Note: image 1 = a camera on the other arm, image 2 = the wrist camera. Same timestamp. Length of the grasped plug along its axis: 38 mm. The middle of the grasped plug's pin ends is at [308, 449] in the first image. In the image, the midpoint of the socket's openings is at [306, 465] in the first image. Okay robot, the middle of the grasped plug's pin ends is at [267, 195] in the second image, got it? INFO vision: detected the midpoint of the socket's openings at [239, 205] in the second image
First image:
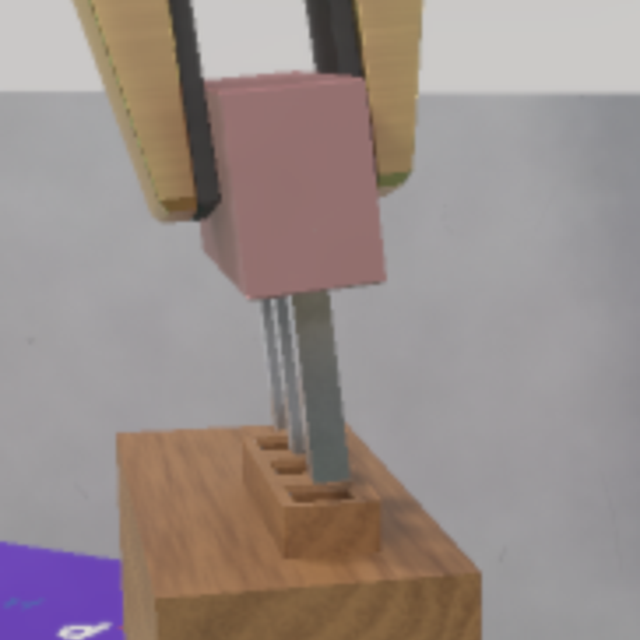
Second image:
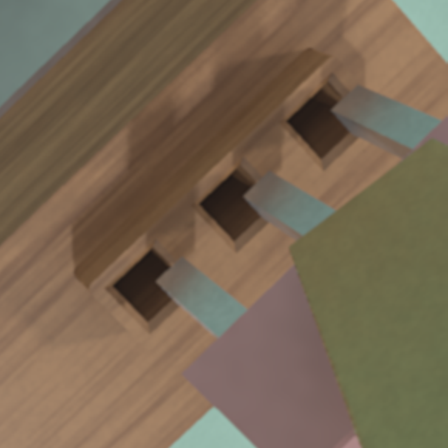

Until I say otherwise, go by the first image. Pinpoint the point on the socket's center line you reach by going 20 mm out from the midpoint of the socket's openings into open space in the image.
[302, 278]
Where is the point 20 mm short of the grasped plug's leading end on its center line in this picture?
[286, 261]
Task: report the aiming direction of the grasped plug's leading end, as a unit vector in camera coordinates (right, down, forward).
[0.09, 0.97, 0.23]
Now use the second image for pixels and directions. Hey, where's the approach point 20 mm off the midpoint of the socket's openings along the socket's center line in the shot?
[334, 268]
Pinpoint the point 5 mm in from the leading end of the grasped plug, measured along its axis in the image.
[293, 211]
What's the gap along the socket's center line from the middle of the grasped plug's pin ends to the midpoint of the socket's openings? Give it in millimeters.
2 mm
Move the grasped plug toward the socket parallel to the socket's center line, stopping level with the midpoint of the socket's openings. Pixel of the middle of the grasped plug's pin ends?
[257, 189]
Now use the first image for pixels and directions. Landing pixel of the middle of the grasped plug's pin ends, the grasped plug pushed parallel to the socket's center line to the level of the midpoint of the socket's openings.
[309, 470]
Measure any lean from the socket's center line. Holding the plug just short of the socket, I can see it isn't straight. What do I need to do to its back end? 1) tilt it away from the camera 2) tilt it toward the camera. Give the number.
1
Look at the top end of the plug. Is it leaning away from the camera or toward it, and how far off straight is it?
Toward the camera, 2 degrees
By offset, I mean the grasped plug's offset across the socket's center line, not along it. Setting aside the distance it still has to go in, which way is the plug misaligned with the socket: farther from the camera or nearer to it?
Nearer
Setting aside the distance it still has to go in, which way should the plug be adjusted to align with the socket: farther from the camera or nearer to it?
Farther
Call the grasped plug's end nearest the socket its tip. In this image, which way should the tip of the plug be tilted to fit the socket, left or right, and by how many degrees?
Left, 6 degrees
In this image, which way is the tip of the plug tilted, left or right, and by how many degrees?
Right, 6 degrees
